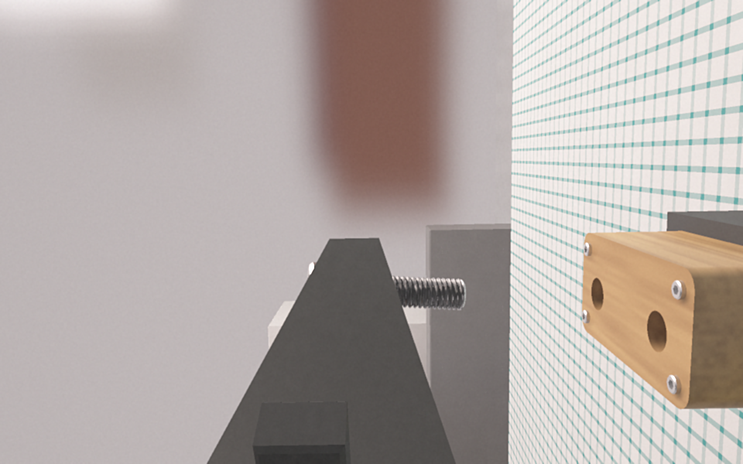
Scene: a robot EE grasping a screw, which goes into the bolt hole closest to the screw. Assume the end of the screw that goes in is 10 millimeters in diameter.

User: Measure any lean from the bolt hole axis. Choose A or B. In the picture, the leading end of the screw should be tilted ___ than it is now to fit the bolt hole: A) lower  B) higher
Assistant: B
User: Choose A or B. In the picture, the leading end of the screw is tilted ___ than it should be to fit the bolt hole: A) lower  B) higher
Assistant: A
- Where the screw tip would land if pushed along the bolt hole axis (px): (601, 292)
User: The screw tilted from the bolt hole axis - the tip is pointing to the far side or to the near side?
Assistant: Far side
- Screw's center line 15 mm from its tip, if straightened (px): (413, 295)
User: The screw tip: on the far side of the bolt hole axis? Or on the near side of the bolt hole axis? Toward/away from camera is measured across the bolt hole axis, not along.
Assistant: Near side
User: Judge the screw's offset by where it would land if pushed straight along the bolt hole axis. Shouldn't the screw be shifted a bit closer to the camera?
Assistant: No
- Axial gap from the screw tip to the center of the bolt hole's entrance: 44 mm
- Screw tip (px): (461, 294)
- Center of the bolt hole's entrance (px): (597, 294)
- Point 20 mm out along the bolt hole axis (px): (534, 295)
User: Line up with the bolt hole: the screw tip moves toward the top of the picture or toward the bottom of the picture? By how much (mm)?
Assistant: 1 mm down
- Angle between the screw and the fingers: 84°
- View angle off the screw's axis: 71°
